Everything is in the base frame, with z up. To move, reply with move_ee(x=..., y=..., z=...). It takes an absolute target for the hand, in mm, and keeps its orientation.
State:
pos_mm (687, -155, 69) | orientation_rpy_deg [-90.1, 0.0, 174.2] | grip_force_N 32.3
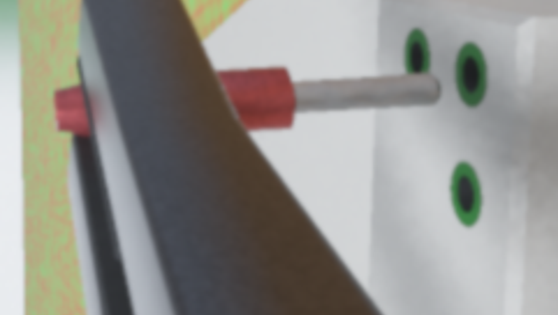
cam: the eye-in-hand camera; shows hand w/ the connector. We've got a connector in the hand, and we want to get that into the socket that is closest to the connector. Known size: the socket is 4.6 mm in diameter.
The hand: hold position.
move_ee(x=687, y=-155, z=69)
